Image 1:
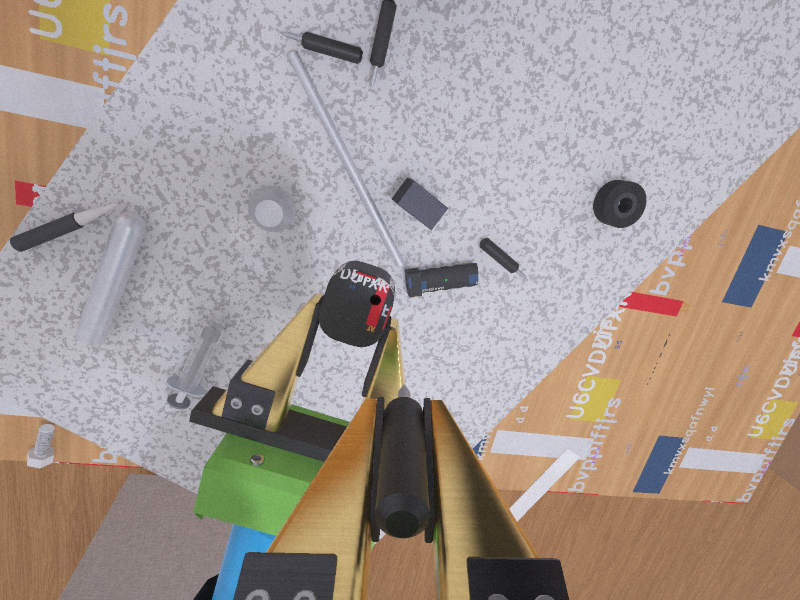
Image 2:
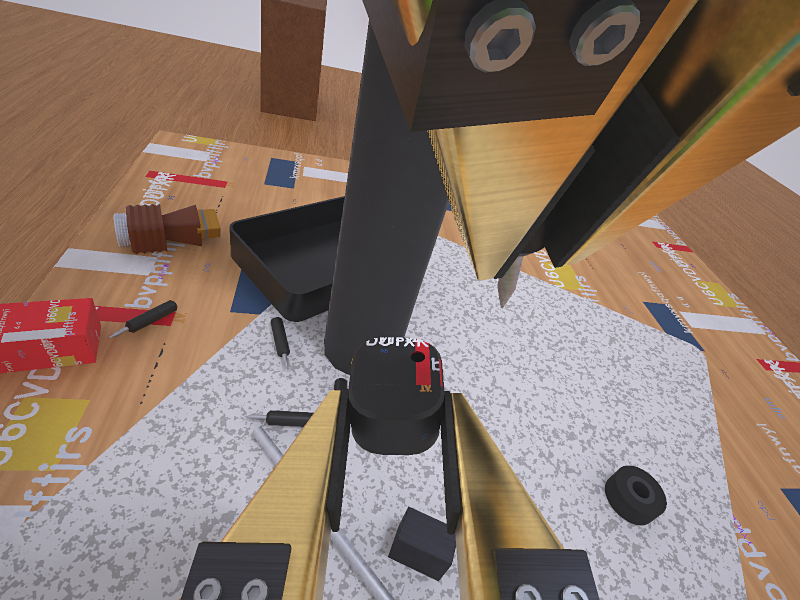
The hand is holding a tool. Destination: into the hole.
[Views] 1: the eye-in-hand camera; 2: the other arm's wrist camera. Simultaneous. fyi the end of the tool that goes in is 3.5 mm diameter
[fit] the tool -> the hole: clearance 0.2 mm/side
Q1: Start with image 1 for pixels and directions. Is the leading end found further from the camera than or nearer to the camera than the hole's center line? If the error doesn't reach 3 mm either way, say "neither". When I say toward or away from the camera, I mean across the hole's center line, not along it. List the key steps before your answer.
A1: Image 1: leading end at [404, 385], hole at [375, 300]
Image 2: leading end at [501, 307], hole at [417, 356]
Let g be the gap along the axis, d the offset away from image 1's camera, and s the offset to the right in image 1
s ≈ 12.0 mm
In image 1 it looks 22.1 mm out along the axis: 0.29 g + 0.95 d - 0.13 s = 22.1
In image 2 it looks 10.9 mm out along the axis: 0.68 g - 0.71 d + 0.21 s = 10.9
Solving: g = 29.1 mm, d = 16.0 mm
Answer: further
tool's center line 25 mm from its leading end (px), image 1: [403, 433]
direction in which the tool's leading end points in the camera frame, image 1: [0.02, -0.28, 0.96]
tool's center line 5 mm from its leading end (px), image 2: [506, 287]
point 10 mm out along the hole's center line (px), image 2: [419, 329]
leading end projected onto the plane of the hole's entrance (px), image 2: [481, 398]
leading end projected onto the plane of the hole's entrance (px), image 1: [404, 347]
